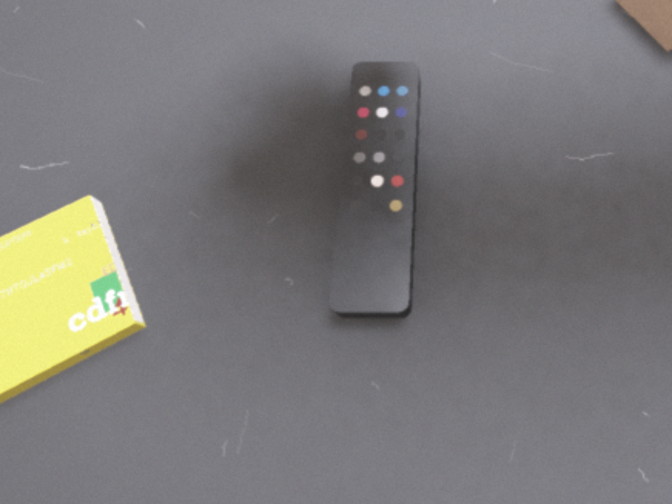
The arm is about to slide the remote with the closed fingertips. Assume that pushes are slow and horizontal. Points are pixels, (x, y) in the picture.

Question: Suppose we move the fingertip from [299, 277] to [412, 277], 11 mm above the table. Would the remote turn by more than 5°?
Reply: Yes
